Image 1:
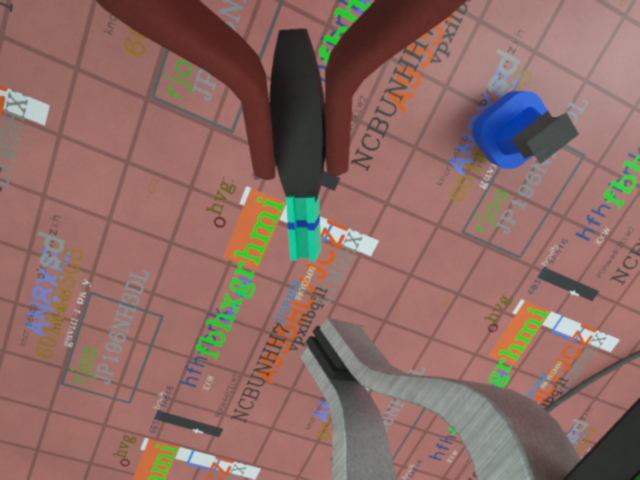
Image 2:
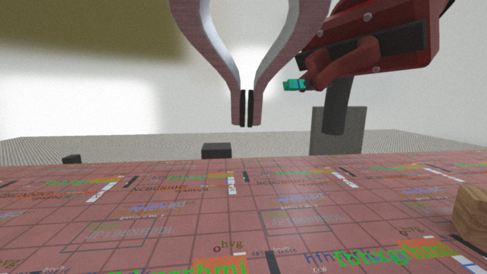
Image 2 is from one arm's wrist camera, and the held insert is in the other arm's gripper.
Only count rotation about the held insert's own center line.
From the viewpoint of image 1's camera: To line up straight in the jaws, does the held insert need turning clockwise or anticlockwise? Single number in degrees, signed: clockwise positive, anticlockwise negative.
-14.3
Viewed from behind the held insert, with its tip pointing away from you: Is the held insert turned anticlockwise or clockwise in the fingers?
clockwise
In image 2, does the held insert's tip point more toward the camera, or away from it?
toward
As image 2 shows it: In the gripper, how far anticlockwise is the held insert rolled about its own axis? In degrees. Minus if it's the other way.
14.3
